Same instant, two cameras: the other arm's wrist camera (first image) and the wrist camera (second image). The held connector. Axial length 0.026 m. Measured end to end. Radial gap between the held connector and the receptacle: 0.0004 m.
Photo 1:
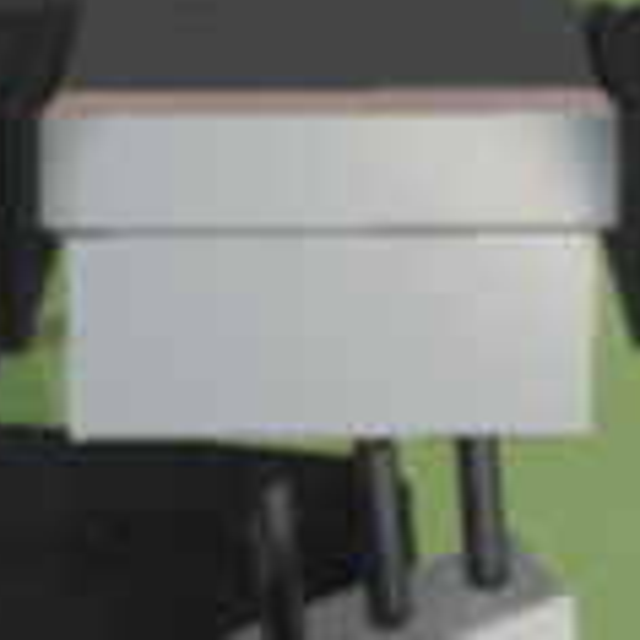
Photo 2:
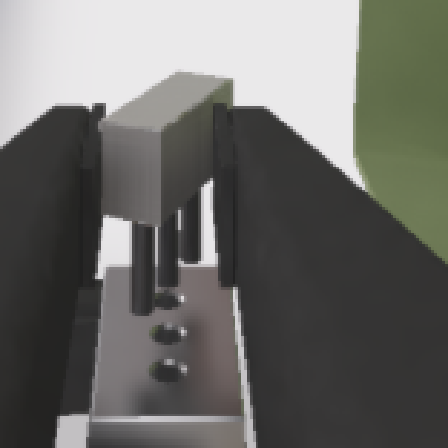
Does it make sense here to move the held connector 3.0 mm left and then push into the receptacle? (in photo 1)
No. Tilt the held connector's rear end 5° left, pivoting on its leading end. Twist it 25° counterclockwise, as seen from its rear end. Then make that move, and push it straight in.
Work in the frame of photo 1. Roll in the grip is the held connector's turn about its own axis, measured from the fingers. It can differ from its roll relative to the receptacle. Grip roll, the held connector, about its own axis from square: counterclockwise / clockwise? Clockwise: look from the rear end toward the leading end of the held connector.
Clockwise
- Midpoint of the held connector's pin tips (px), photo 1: (373, 438)
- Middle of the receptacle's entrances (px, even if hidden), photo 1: (330, 366)
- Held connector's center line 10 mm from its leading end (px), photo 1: (385, 573)
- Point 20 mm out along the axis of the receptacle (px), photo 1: (331, 637)
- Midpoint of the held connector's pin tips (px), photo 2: (167, 283)
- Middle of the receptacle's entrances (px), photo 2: (167, 333)
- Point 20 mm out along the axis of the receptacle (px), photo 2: (169, 190)
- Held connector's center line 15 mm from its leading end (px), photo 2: (168, 174)
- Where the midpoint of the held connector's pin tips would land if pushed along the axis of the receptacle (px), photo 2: (167, 320)
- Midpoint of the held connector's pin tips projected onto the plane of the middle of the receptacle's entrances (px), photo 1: (373, 366)
